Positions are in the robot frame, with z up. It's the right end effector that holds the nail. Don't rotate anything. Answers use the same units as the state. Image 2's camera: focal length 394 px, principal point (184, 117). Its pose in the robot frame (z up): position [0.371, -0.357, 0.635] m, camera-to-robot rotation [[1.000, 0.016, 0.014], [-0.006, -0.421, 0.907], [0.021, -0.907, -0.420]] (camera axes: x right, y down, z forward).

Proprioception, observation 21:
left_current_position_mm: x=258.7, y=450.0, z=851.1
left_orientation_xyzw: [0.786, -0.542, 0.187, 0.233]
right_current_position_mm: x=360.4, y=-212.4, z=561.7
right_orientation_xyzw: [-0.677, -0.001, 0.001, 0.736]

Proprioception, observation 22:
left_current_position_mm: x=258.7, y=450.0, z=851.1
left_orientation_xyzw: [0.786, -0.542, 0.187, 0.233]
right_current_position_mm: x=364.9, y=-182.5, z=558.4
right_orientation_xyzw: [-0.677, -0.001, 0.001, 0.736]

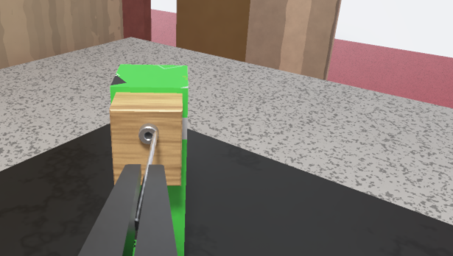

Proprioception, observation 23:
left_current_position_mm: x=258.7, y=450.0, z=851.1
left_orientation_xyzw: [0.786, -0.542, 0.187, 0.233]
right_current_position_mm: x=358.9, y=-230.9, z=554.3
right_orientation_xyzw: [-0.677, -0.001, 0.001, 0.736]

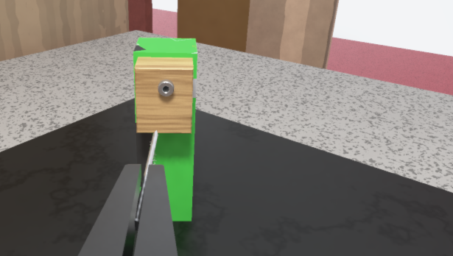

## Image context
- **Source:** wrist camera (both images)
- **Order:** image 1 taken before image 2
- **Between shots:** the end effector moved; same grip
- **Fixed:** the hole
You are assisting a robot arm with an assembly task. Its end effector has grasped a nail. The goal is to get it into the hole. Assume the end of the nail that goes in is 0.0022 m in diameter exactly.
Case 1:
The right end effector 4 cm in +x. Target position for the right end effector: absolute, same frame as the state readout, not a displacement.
x=398.9, y=-230.9, z=554.3
